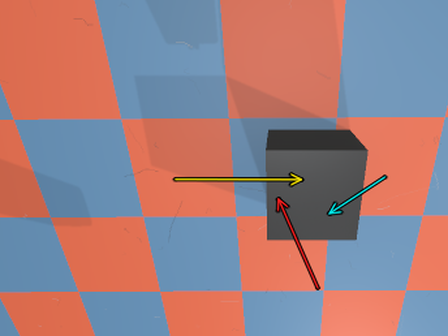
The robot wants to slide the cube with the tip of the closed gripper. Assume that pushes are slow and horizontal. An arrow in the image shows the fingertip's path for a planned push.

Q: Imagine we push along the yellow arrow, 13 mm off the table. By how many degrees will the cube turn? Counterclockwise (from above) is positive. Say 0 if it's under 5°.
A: 0
